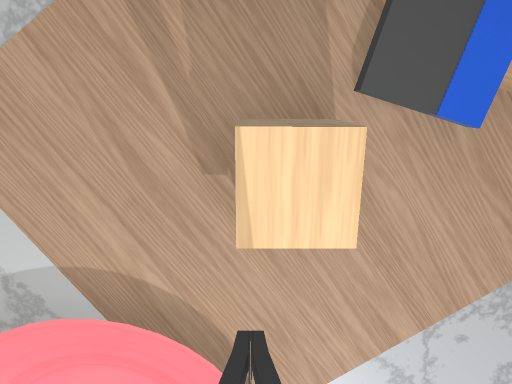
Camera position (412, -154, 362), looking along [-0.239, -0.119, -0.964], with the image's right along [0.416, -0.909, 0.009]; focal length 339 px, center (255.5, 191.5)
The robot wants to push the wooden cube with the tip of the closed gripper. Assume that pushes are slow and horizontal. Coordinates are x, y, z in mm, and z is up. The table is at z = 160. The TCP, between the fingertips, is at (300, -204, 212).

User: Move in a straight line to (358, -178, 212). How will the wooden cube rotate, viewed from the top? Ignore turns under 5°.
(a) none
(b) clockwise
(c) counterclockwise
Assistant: b
